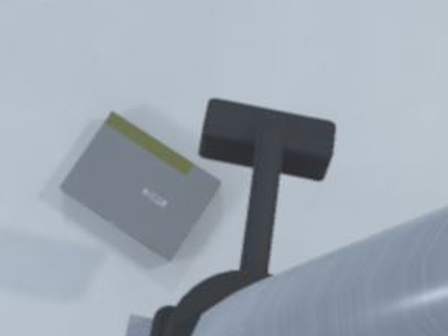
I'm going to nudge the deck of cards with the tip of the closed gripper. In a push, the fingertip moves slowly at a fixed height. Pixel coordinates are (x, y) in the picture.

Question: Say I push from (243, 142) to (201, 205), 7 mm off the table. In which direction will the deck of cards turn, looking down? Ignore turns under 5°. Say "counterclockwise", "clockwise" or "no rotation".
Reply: clockwise
